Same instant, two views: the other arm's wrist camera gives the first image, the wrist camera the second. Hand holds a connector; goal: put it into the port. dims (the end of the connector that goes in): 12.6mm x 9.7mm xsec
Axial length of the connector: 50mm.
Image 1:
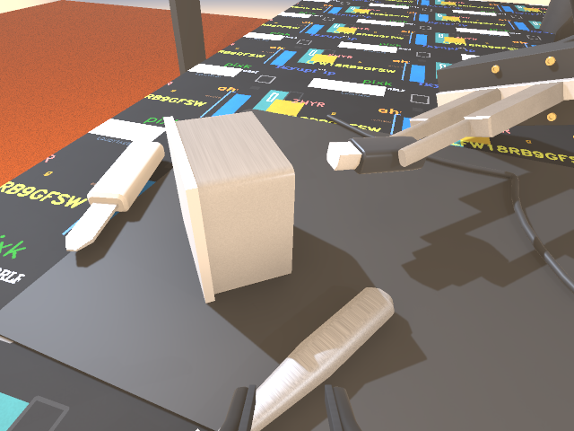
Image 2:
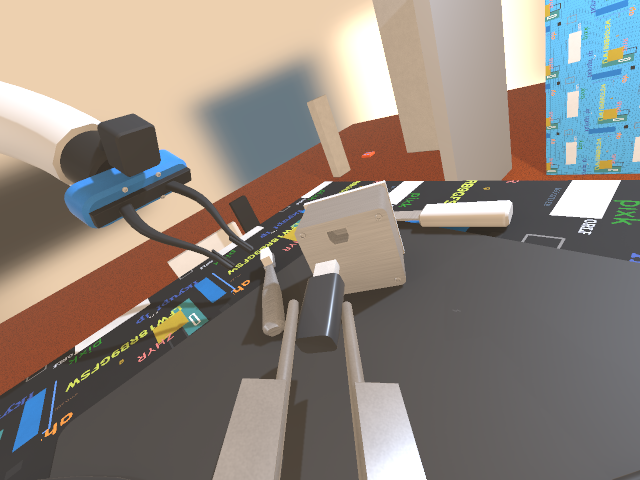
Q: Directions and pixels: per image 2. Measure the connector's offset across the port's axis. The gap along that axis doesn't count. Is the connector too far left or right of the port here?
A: left
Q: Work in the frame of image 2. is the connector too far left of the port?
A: yes
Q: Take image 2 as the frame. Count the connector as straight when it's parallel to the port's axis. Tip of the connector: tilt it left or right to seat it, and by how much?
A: Right by 3°
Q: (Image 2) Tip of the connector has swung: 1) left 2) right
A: 1
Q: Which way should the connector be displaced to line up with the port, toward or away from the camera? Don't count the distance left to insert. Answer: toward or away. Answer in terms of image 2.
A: toward
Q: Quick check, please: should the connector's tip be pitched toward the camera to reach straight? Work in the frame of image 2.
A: No
